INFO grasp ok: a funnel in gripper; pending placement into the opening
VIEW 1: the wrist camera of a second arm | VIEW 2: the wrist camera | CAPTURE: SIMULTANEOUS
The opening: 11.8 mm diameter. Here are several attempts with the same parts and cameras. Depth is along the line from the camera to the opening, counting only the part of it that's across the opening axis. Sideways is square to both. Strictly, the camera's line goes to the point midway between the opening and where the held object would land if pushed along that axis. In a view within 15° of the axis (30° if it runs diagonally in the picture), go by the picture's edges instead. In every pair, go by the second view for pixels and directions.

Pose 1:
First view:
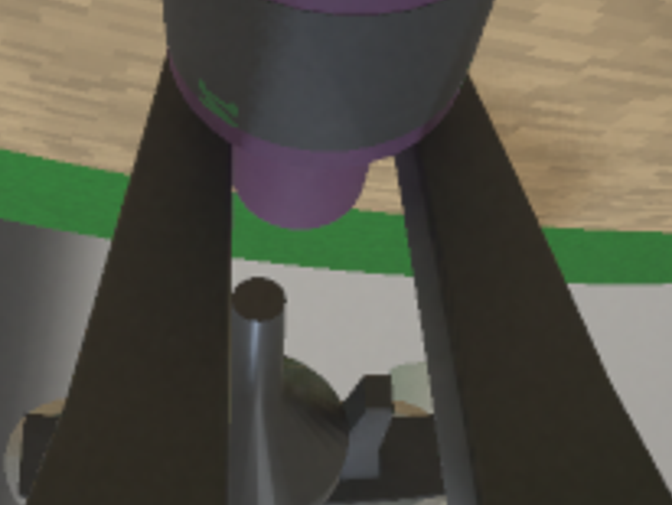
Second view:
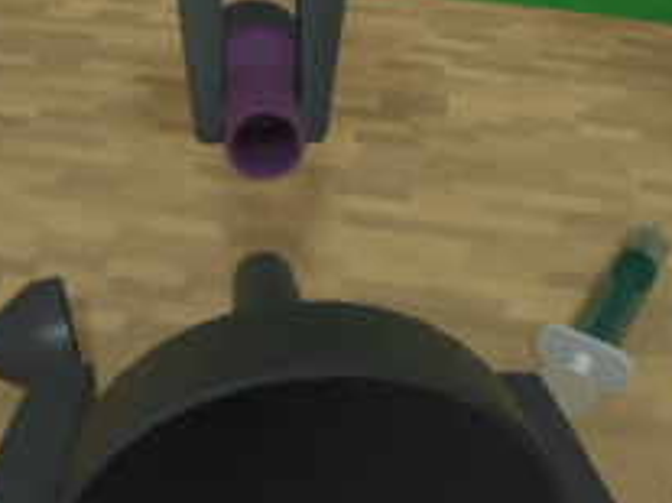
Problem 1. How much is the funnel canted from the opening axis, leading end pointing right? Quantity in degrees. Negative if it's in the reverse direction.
-2
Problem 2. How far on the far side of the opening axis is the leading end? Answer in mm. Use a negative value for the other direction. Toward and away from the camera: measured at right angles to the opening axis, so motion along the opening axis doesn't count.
-0.4
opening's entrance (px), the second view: x=265, y=144
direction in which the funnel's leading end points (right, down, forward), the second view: [0.00, -0.27, 0.96]

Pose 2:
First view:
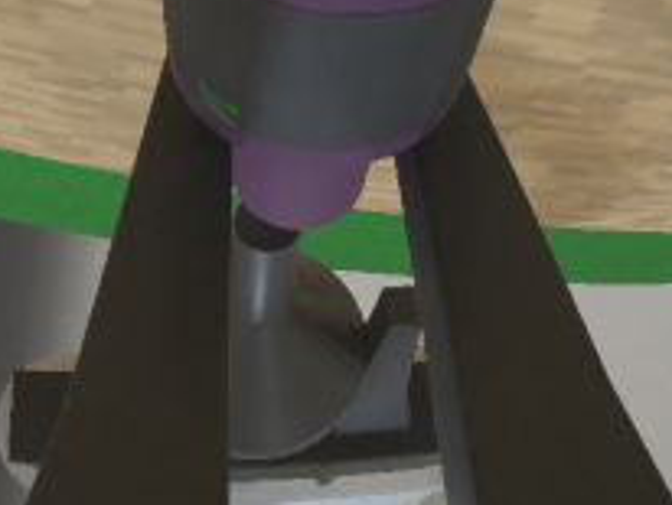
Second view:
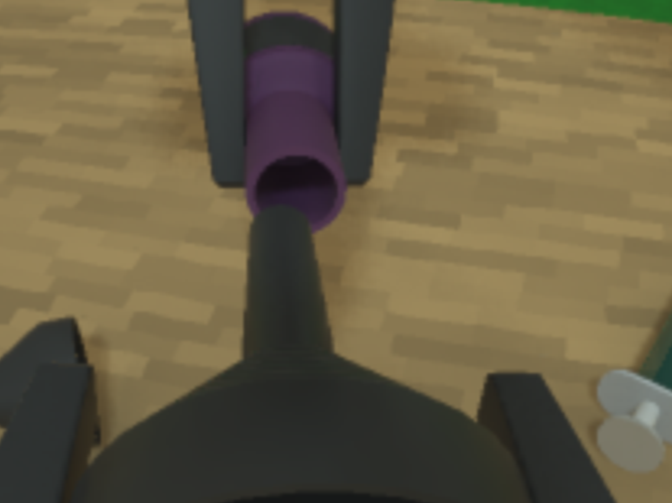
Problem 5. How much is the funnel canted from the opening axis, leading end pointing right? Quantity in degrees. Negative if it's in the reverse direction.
0
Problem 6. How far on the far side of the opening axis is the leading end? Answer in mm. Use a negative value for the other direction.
-0.9
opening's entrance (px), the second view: x=296, y=192
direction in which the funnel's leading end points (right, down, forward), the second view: [0.03, -0.47, 0.88]

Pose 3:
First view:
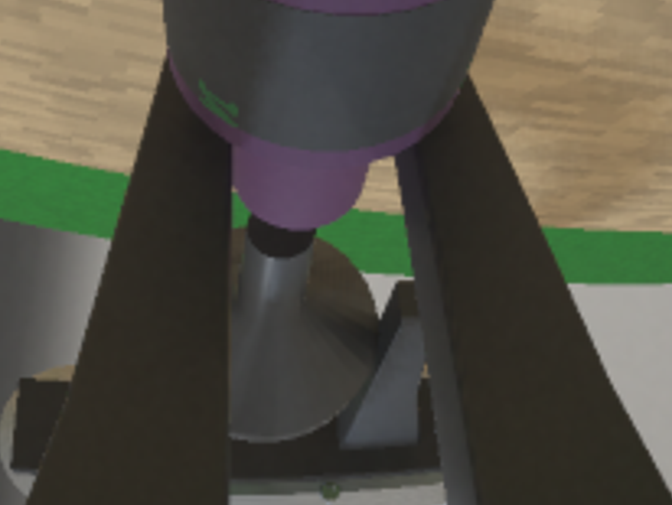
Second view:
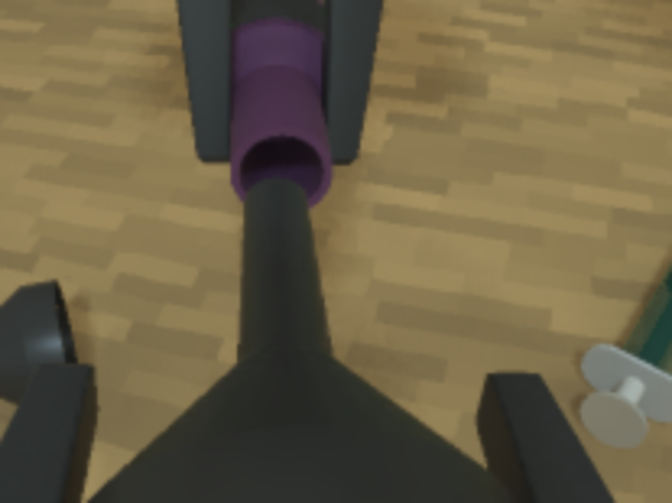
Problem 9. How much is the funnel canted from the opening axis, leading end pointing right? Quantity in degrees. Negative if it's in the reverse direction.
0
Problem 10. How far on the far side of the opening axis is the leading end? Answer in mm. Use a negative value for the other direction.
-2.0
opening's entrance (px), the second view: x=281, y=173
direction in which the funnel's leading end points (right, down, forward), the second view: [0.02, -0.58, 0.82]

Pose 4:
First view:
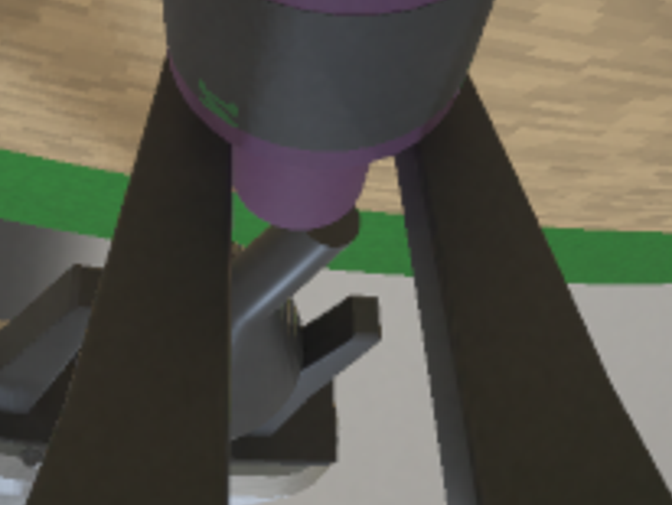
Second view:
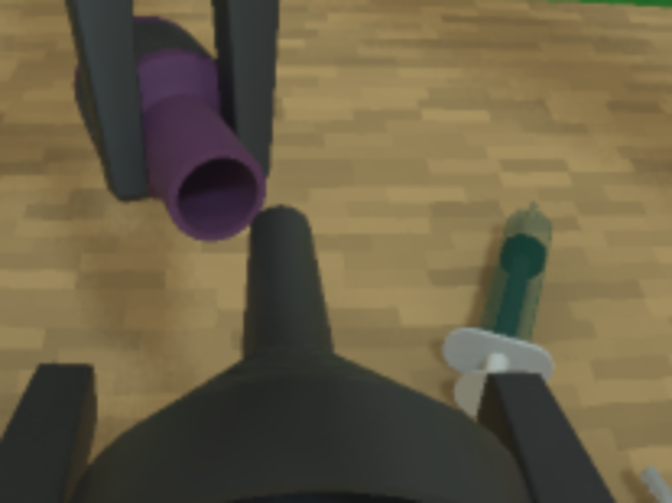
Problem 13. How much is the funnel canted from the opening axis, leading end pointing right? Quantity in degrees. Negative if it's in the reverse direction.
16
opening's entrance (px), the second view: x=218, y=196
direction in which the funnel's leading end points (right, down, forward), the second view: [0.03, -0.47, 0.88]

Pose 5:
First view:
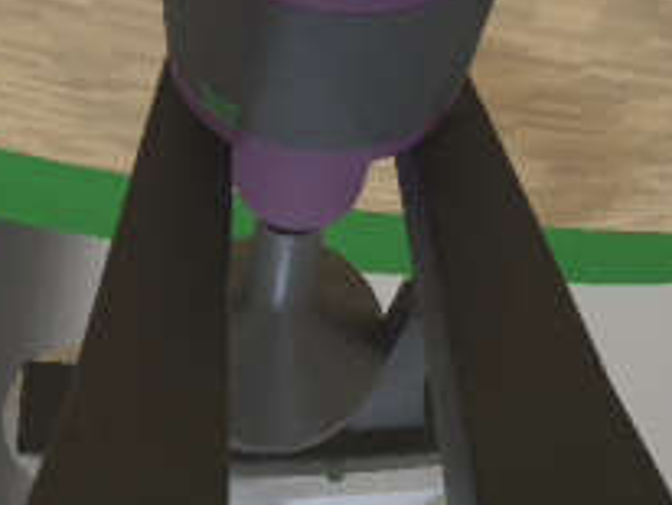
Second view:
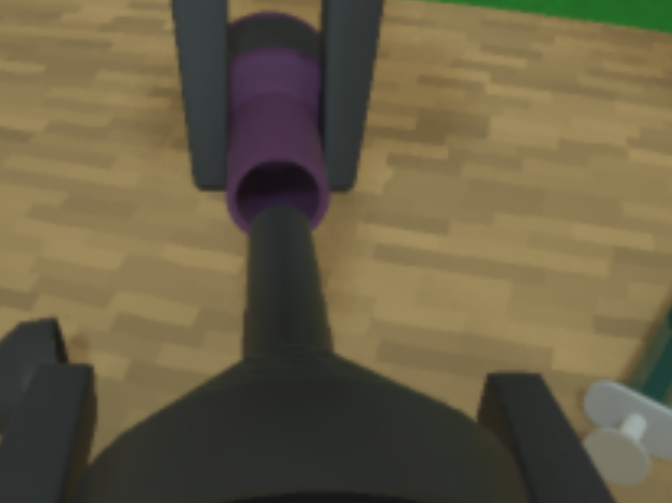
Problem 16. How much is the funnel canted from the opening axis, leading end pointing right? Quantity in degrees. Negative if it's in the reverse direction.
0
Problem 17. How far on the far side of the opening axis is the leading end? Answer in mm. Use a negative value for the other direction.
0.0
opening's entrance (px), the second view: x=277, y=198
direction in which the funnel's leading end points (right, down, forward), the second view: [0.03, -0.47, 0.88]

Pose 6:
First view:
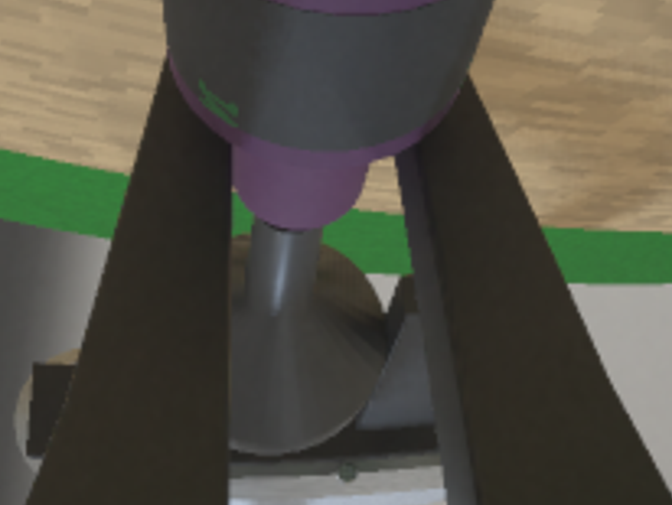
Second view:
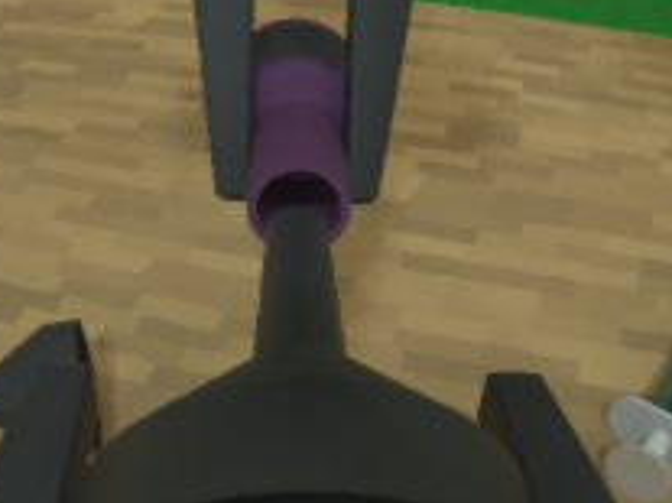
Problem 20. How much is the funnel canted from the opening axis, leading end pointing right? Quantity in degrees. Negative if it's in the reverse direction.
0
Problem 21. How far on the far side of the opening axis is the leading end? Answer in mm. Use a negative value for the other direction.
-0.5
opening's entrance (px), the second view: x=298, y=209
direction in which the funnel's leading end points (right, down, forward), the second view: [0.07, -0.46, 0.88]
